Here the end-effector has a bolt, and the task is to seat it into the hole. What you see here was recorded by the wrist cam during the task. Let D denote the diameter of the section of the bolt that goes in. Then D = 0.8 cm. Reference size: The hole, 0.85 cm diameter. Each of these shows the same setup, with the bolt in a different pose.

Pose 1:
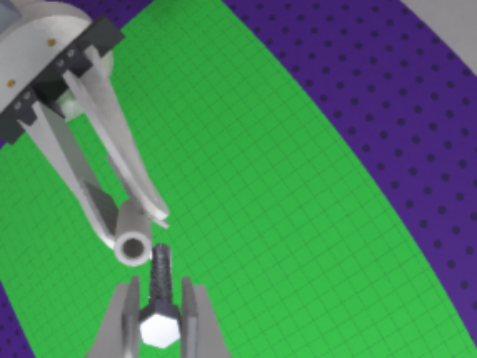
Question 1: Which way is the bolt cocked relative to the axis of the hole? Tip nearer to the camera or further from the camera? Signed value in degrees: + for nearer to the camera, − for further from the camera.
2

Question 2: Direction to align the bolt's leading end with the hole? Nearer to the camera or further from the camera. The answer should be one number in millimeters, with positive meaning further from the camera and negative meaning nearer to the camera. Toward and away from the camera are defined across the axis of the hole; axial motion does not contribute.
-0.6

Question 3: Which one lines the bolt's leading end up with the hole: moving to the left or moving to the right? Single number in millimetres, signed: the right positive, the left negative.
-11.0

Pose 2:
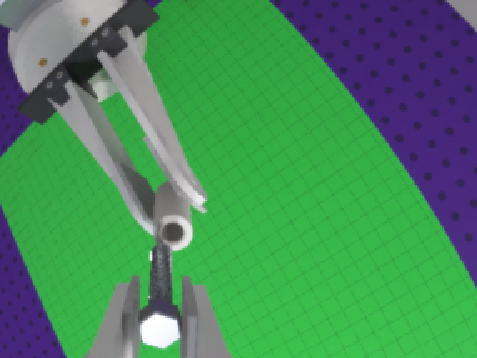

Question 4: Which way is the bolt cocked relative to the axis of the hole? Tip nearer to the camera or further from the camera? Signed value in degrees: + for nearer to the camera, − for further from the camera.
0

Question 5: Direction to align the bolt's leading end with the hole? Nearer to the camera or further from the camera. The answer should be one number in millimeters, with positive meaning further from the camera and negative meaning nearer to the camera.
-7.6

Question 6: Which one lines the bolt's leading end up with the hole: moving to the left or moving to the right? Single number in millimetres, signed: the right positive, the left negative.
4.3

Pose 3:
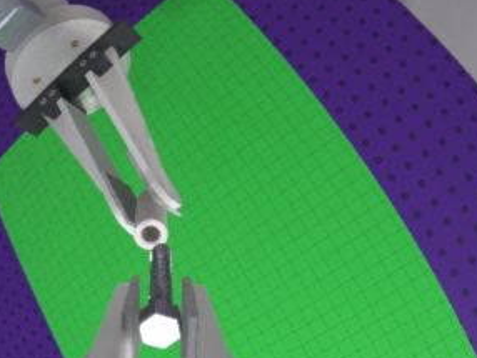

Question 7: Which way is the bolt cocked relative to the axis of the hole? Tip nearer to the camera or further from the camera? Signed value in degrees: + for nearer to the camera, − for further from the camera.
0

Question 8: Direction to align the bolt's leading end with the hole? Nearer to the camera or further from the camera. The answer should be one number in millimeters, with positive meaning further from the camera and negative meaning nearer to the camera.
6.3

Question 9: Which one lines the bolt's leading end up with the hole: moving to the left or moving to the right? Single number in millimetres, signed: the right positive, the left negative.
-4.6

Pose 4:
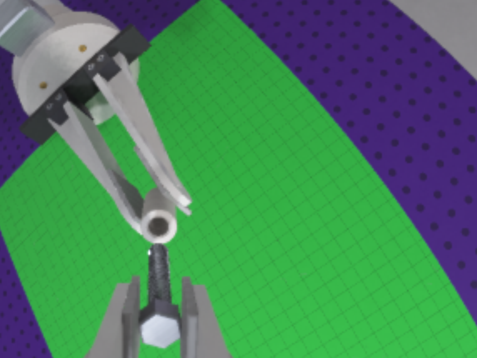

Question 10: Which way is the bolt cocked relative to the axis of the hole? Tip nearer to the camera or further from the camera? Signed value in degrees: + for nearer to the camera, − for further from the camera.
6

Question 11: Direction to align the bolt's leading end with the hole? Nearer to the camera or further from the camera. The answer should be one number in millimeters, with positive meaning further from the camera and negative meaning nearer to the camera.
-4.6

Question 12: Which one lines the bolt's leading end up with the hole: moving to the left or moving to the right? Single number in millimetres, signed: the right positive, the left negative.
-0.3

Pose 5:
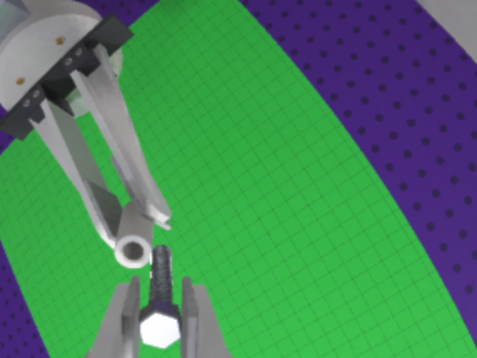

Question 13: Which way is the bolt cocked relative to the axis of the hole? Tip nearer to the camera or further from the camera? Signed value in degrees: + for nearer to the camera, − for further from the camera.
-1

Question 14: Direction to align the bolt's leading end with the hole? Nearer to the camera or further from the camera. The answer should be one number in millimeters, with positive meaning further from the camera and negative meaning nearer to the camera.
2.7

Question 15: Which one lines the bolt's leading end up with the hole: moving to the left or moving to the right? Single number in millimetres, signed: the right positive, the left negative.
-11.2

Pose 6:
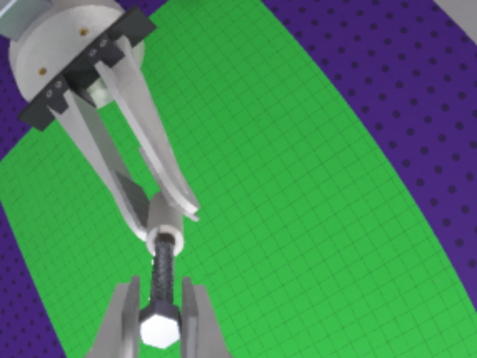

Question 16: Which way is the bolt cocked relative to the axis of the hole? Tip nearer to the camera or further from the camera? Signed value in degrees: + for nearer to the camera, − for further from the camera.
1

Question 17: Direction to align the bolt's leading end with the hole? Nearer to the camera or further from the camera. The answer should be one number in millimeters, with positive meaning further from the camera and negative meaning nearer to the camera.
0.1

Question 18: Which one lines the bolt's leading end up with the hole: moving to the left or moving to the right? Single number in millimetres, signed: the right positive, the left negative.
0.1

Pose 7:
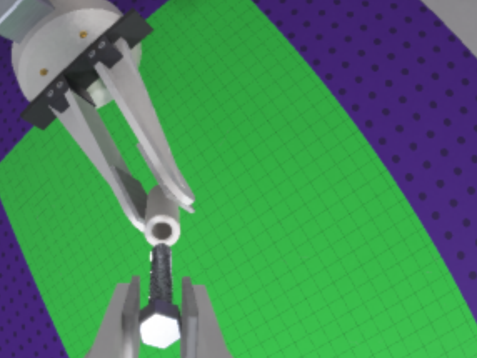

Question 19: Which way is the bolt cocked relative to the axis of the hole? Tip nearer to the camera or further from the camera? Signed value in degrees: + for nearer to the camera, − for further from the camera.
0

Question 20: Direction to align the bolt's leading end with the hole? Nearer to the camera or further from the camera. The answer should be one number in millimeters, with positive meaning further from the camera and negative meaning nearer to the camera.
0.0

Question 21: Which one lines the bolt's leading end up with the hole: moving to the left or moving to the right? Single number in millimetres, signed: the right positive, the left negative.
0.0
